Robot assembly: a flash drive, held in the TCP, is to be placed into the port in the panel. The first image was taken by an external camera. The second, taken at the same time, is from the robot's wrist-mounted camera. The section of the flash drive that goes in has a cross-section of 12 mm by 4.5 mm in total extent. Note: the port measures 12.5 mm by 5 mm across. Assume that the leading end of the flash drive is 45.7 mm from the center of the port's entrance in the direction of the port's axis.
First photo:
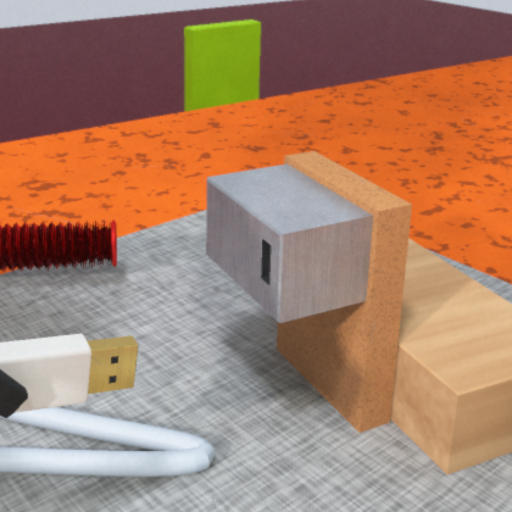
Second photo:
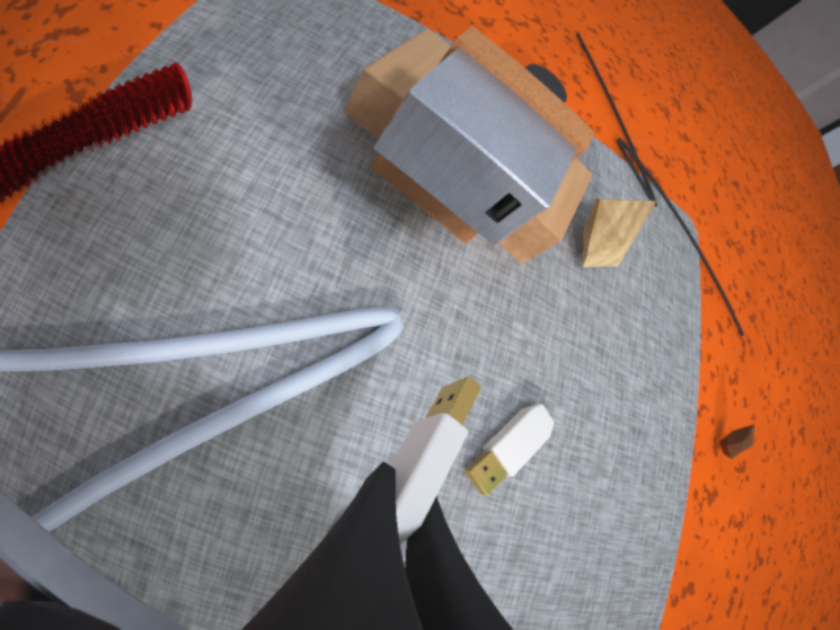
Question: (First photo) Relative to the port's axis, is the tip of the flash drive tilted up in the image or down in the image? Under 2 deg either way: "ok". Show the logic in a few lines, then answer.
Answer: Tip at (133, 361)
20 mm back along its center line: (51, 372)
If it were straight, that would be at (51, 382)
The difference has a component of 10.5 px up in the image
At about 4.43 px/mm, that's 10.5 / 4.43 = 2.4 mm
Its back end leans asin(2.4 / 20) = 7° that way, so its tip points down in the image
Answer: Down

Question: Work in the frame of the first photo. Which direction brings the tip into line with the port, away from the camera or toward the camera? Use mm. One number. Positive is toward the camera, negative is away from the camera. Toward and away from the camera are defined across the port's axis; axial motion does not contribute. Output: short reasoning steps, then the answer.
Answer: The first photo: tip at (133, 361), port at (266, 262)
The second photo: tip at (461, 386), port at (502, 208)
Let g be the gap along the axis, d the offset away from the first photo's camera, and s the offset downward in the first photo
s ≈ 16.7 mm
In the first photo it looks 36.4 mm out along the axis: 0.89 g + 0.45 d - 0.02 s = 36.4
In the second photo it looks 13.9 mm across the axis (right is positive): -0.95 d + 0.31 s = 13.9
Solving: g = 45.9 mm, d = -9.2 mm
Answer: -9.2

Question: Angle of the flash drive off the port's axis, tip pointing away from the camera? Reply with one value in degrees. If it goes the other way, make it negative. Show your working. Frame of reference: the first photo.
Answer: If it were straight, the flash drive would be seen about 74° from end-on
It's seen about 72° from end-on
Its back end leans 74 - 72 = 2° toward the camera, so its tip points away from the camera
Answer: 2

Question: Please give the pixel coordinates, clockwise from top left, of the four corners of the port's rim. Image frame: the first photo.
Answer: (262, 238), (271, 245), (269, 286), (261, 278)

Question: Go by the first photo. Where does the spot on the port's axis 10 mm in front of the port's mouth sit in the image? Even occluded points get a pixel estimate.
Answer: (234, 269)

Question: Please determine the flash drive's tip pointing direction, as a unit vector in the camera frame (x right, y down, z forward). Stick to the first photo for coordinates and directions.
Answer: [0.91, -0.02, 0.42]

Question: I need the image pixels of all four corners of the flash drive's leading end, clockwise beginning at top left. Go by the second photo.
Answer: (442, 386), (468, 375), (482, 386), (454, 396)

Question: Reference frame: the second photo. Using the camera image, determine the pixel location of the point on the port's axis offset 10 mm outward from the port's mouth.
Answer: (489, 232)

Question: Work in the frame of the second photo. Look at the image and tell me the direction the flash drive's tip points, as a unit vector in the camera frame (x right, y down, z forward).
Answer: [0.45, -0.69, 0.57]

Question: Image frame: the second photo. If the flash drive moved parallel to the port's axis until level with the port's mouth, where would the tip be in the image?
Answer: (527, 258)

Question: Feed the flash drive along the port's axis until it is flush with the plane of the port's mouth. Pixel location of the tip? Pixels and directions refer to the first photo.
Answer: (296, 319)
